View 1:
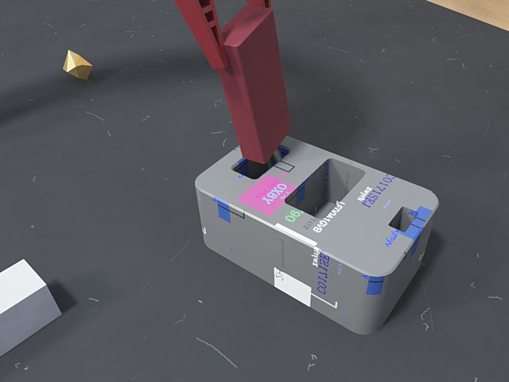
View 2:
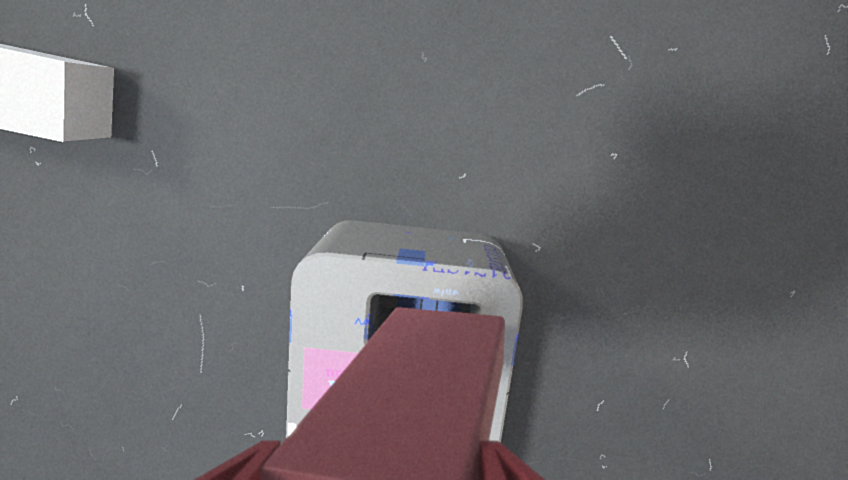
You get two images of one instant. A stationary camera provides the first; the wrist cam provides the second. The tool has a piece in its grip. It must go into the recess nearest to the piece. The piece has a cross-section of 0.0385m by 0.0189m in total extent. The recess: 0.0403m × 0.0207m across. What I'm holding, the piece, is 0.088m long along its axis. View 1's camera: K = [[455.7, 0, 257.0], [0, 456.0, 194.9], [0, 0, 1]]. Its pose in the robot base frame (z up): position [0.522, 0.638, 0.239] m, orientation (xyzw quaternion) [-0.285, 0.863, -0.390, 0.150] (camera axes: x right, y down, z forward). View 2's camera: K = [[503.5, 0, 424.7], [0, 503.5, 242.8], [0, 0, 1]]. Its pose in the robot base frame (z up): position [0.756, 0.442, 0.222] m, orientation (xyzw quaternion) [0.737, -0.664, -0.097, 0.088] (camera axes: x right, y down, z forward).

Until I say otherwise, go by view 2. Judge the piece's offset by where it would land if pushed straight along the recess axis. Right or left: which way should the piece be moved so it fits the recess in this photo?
left

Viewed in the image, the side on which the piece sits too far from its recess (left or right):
Right

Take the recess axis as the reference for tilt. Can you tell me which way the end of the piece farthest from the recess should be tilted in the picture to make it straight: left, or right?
Right

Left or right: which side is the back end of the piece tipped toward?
Left

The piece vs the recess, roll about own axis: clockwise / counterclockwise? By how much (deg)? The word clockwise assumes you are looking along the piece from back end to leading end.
Counterclockwise, 6°

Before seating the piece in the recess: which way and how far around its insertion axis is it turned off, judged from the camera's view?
counterclockwise 6°

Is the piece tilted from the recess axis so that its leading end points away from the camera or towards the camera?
Away

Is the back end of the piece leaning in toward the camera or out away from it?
toward

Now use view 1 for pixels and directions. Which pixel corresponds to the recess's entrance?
[261, 158]

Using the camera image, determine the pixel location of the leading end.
[267, 142]

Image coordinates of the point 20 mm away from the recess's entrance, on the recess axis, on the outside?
[260, 134]

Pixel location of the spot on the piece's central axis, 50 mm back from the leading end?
[254, 82]

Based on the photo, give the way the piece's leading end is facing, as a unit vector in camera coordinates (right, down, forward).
[0.17, 0.64, 0.75]

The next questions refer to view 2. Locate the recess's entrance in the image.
[423, 327]

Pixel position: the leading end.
[448, 337]

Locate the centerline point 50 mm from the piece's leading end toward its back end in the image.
[410, 415]

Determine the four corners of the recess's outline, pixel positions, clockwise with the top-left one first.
[370, 294], [482, 306], [475, 358], [366, 347]

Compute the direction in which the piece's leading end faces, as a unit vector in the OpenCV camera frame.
[0.23, -0.21, 0.95]

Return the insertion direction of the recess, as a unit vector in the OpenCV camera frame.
[0.03, -0.26, 0.97]

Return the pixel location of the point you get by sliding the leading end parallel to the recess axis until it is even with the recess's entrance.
[447, 326]

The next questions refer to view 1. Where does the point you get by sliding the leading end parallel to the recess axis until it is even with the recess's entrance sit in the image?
[267, 152]

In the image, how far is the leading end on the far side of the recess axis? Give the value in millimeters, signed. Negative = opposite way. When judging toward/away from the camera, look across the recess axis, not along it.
+7

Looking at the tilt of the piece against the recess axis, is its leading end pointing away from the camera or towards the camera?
Away
